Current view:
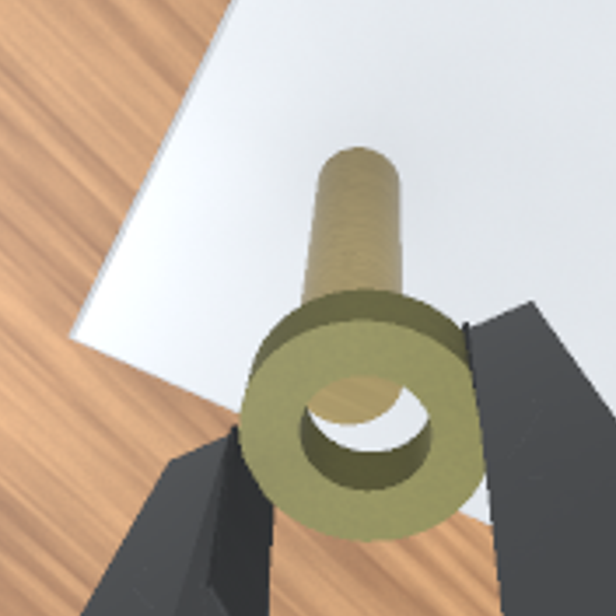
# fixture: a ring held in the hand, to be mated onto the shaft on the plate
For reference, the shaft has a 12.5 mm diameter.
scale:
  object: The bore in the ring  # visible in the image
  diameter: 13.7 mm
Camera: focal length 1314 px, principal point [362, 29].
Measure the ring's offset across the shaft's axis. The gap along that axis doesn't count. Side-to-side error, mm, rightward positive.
2 mm
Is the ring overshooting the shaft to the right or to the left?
right
